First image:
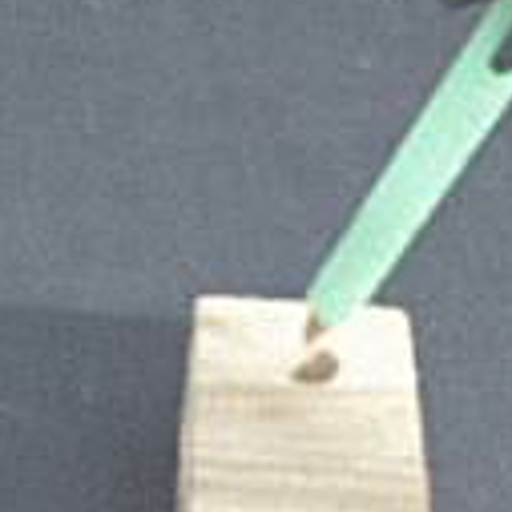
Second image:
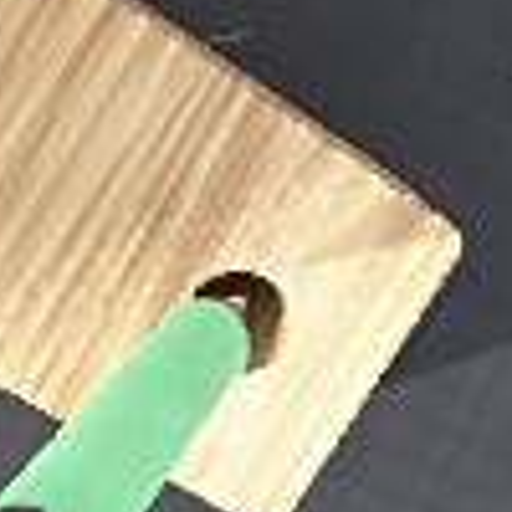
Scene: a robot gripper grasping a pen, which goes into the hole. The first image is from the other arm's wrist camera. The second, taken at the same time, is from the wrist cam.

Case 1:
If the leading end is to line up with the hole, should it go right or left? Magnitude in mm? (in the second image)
0.6 mm right
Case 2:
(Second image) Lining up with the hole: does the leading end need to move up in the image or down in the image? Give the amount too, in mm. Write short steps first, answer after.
Leading end at [238, 299], hole at [240, 323]
Gap along the axis ≈ 6.3 mm
Pushed straight in, it lands at [232, 288]
Its miss has a component of 35.3 px up in the image
Scale that way ≈ 7.79 px/mm
Offset = 35.3 / 7.79 = 4.5 mm
=> 4.5 mm down
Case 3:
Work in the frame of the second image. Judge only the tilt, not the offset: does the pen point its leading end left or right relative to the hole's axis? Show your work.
Leading end at [238, 299]
50 mm back along its center line: [133, 431]
If it were straight, that would be at [295, 413]
The difference has a component of 161.0 px left
At about 10.38 px/mm, that's 161.0 / 10.38 = 15.5 mm
Its rear end leans asin(15.5 / 50) = 18° that way, so its leading end points right
=> Right
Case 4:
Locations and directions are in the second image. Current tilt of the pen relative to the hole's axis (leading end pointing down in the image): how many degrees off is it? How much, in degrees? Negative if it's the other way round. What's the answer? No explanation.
-1
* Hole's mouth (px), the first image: [310, 362]
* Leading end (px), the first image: [300, 350]
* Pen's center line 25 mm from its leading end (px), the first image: [343, 287]
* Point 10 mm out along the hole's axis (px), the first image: [317, 328]
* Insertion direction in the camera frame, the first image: [-0.05, 0.67, 0.74]
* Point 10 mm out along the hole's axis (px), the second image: [249, 342]
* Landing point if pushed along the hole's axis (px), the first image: [296, 371]
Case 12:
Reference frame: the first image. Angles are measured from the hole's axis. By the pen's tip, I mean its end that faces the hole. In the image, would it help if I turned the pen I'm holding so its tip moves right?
Yes
